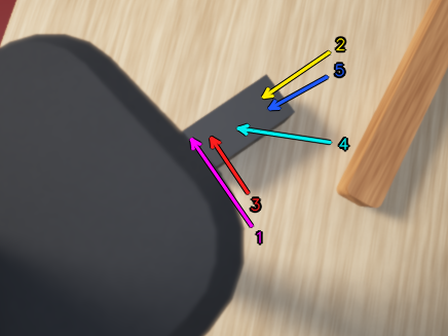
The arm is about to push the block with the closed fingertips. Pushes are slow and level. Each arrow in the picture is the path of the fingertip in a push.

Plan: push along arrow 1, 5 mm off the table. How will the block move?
It slides, and turns clockwise by about 50° (seen from above).
